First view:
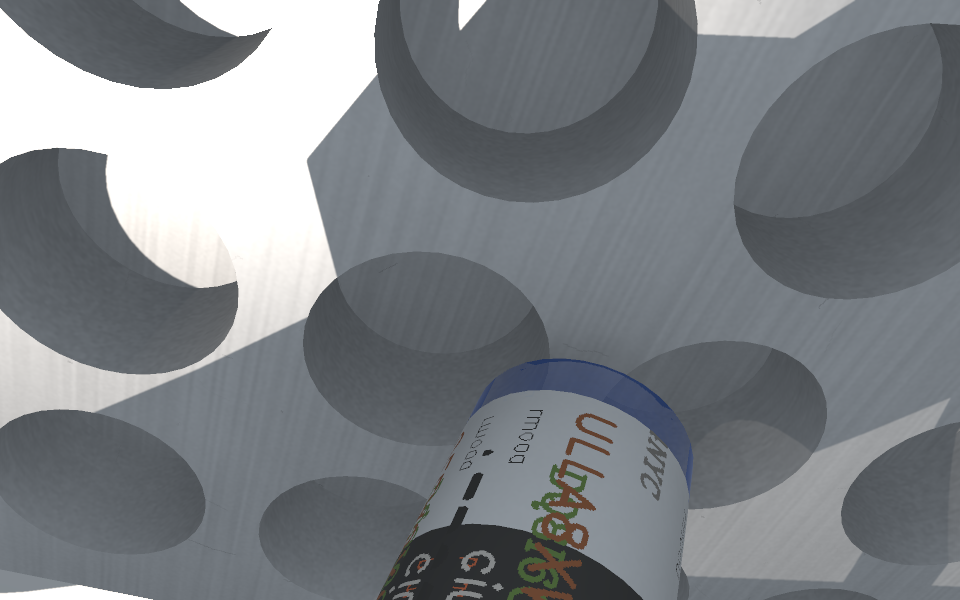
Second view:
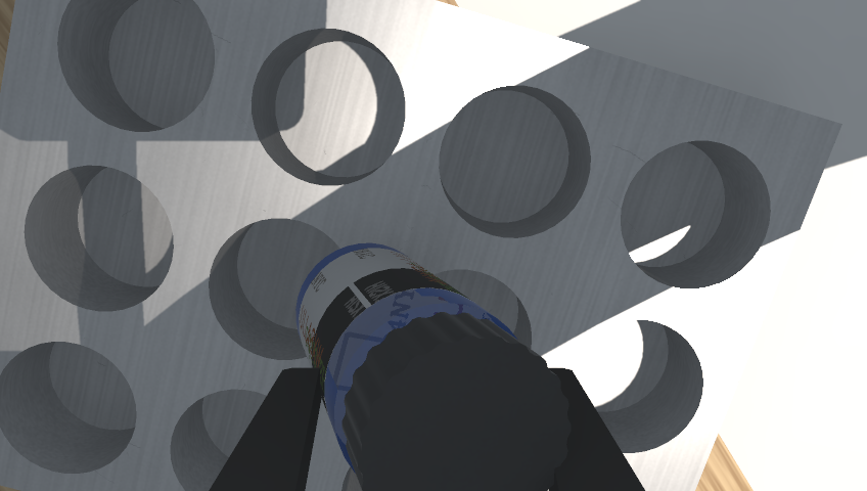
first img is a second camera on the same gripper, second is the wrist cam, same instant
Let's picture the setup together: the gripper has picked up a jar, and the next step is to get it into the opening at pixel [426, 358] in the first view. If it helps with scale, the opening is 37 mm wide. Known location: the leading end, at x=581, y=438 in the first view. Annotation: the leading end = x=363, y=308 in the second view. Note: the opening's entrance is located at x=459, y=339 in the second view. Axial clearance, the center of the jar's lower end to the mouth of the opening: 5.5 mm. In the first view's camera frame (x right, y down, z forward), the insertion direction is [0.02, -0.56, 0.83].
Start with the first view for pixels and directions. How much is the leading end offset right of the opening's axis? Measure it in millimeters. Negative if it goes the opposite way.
23.3
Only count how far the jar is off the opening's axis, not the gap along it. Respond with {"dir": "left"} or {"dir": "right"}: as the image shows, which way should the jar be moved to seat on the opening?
{"dir": "left"}
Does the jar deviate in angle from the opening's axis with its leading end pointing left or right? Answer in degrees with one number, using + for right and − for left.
17
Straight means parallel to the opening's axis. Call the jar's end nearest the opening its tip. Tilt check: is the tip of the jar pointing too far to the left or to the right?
right
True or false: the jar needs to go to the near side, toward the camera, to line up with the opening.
True
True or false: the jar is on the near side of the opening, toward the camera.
False
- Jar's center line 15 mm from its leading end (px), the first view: x=557, y=514
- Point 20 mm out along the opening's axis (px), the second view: x=464, y=369
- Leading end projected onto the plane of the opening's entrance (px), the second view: x=365, y=302
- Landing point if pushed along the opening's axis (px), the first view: x=578, y=413
